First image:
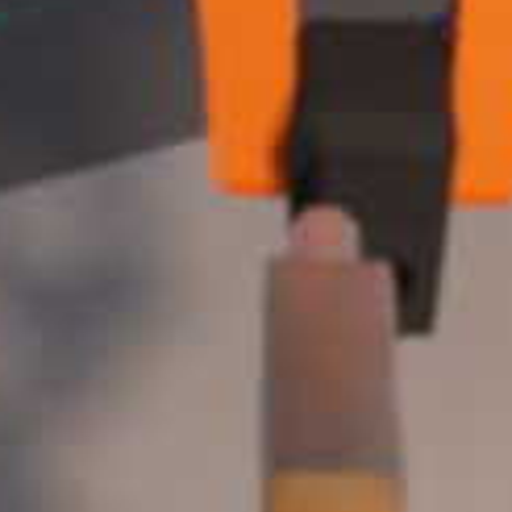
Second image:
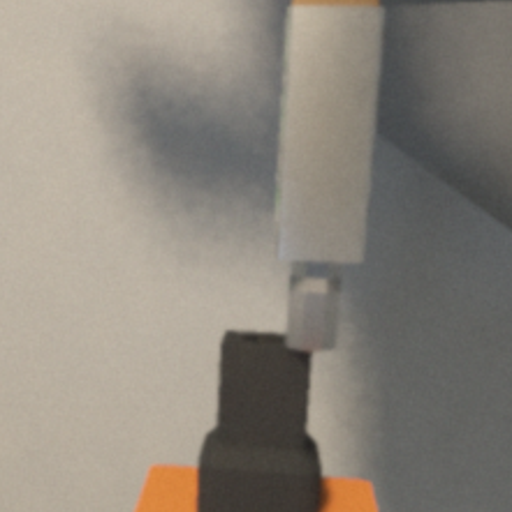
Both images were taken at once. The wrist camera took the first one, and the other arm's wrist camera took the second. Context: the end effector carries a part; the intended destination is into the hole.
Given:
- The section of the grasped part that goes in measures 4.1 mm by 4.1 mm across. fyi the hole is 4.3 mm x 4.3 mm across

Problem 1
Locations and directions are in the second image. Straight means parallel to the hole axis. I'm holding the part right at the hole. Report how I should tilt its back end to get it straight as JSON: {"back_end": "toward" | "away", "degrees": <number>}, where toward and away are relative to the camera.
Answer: {"back_end": "away", "degrees": 2}
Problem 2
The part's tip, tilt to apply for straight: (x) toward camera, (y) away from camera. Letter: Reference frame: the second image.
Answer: x
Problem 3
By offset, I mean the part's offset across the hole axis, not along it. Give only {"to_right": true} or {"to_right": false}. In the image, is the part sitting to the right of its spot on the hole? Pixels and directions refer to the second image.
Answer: {"to_right": true}
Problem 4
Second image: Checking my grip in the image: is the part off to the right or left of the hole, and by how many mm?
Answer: Right, 3.8 mm
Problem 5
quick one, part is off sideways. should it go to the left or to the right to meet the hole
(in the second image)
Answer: to the left
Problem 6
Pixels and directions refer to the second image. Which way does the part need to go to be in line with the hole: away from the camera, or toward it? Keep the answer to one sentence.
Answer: It needs to go away from the camera.
